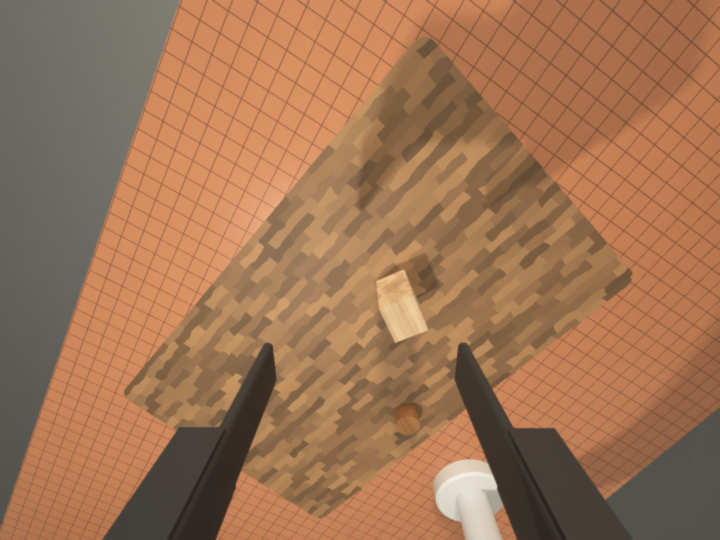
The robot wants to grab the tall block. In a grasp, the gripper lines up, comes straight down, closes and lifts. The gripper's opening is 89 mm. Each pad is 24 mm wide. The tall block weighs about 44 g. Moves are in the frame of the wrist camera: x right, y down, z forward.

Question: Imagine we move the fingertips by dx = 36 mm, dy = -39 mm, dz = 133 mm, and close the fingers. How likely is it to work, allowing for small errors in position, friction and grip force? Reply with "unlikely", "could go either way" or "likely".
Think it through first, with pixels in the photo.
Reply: Open fingertips: (352, 277) and (451, 276)
Their height above the table: 40 mm
Way in: clear.
The fingers overlap it by 25 mm from their tips.
They meet a corner or a slope.
That's too steep for friction to hold.
Answer: unlikely
